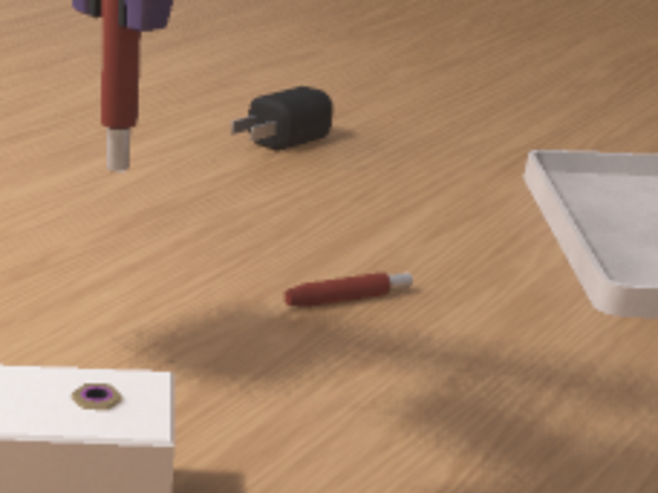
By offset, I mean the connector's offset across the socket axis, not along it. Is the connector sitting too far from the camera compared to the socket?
Yes

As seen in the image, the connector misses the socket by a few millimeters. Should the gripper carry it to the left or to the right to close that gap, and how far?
To the left, 3.8 mm
